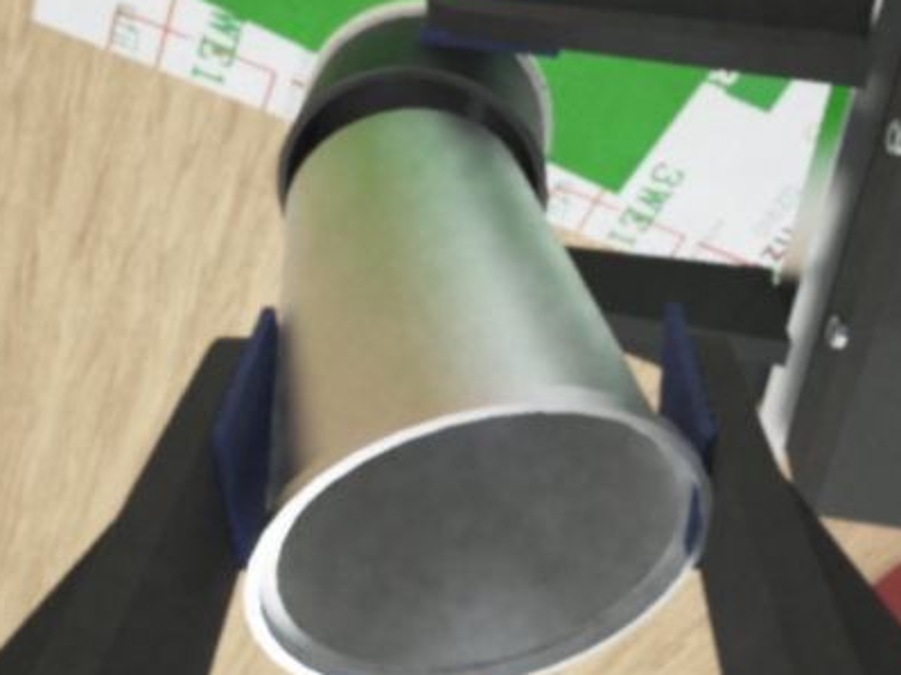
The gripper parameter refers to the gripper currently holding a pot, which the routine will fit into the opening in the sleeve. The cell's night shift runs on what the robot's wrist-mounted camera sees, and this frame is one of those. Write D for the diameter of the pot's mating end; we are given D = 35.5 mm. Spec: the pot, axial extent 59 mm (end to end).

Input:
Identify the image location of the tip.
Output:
[408, 215]

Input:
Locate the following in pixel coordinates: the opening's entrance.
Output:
[412, 196]

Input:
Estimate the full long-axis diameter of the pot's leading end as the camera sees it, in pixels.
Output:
241

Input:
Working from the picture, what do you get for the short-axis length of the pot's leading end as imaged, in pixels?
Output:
194

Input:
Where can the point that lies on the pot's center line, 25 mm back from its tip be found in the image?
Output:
[434, 330]

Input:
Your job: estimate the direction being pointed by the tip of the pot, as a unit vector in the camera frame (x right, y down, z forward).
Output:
[-0.21, -0.56, 0.80]

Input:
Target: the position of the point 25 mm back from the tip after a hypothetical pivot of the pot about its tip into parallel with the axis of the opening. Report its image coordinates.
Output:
[388, 316]

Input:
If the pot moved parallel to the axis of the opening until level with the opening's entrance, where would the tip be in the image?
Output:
[411, 198]

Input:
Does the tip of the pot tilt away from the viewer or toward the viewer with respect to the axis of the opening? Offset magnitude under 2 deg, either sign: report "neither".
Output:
Toward

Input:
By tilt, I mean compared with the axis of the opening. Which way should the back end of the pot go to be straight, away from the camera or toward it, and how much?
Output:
Toward the camera, 3 degrees.

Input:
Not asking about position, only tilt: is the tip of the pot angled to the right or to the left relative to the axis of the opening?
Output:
Left

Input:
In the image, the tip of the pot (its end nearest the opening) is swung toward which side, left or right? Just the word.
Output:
left
